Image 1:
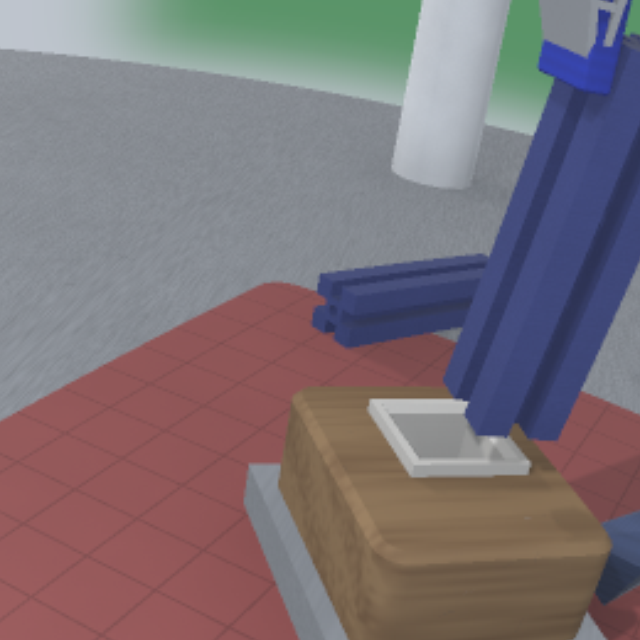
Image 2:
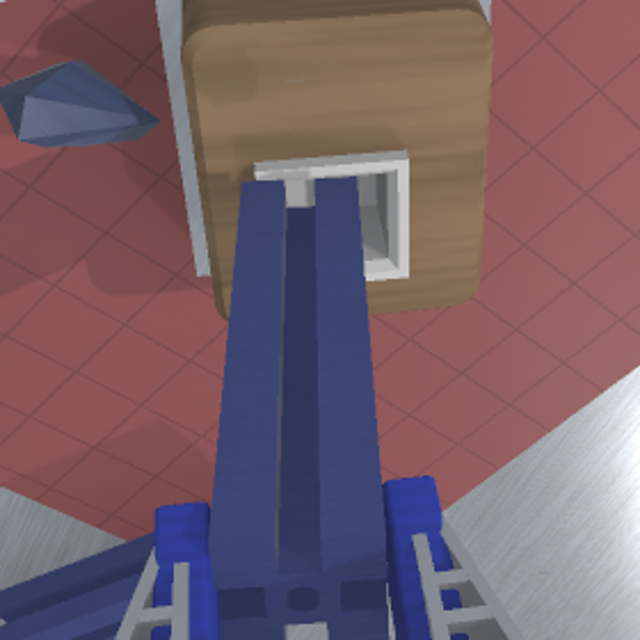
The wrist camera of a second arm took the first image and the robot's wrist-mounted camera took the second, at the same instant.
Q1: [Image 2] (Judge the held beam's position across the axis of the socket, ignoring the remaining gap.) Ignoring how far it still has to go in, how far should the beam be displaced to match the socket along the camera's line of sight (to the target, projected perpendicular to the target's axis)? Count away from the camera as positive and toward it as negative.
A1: +8.2 mm
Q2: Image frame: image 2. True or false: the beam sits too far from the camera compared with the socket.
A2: False
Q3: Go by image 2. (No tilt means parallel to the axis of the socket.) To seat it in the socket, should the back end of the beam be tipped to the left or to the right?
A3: right
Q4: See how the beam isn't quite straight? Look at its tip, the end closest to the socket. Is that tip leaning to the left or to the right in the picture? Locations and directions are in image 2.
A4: Right
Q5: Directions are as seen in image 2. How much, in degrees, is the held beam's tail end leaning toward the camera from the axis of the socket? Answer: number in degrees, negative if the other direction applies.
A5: +6
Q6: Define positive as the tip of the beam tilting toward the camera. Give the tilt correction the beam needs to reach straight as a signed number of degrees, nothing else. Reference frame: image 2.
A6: 6
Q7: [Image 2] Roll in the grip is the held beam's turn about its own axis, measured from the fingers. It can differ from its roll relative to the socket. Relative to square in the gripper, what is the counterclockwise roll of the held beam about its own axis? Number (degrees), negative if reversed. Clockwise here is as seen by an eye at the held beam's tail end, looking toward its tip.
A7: 0
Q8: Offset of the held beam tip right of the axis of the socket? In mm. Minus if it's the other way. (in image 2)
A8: -5.9
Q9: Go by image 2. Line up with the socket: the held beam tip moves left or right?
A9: Right
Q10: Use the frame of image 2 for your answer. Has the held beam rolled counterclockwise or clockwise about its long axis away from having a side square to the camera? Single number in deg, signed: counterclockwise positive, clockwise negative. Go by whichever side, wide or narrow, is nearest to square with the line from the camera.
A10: +4
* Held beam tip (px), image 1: (499, 410)
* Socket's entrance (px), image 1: (449, 429)
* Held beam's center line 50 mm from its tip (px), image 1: (584, 204)
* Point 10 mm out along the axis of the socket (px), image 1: (459, 390)
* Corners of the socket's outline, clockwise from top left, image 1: (391, 406), (471, 407), (508, 454), (424, 454)
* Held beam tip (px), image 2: (303, 228)
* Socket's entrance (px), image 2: (335, 227)
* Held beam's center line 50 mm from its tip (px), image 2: (303, 410)
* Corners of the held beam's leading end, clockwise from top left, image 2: (241, 181), (357, 176), (361, 271), (251, 277)
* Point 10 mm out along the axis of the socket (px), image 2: (340, 259)
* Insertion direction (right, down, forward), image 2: [-0.15, -0.63, 0.76]
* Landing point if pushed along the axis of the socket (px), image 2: (299, 196)
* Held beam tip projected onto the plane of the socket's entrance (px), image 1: (488, 448)
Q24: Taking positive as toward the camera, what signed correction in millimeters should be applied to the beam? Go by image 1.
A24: -3.3 mm
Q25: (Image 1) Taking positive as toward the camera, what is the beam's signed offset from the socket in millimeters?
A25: +3.3 mm
